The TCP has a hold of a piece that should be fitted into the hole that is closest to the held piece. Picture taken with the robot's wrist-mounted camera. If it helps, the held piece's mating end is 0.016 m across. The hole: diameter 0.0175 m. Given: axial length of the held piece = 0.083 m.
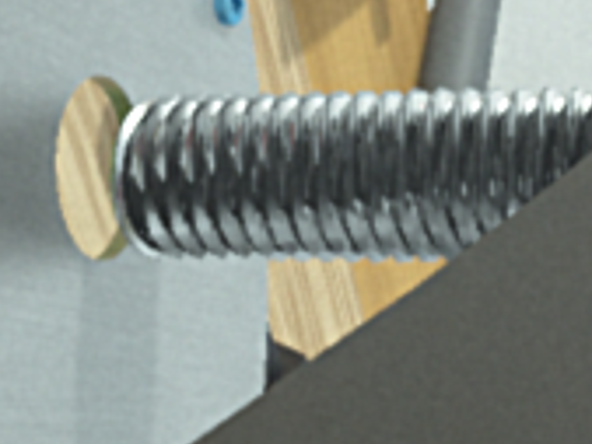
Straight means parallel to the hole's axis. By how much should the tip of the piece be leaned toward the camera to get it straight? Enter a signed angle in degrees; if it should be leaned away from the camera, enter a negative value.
7°
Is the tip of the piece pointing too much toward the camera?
No
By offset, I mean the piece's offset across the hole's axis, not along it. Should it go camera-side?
Yes.
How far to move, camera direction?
3.9 mm toward the camera.
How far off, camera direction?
3.9 mm too far from the camera.
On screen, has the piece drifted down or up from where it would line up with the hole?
Down
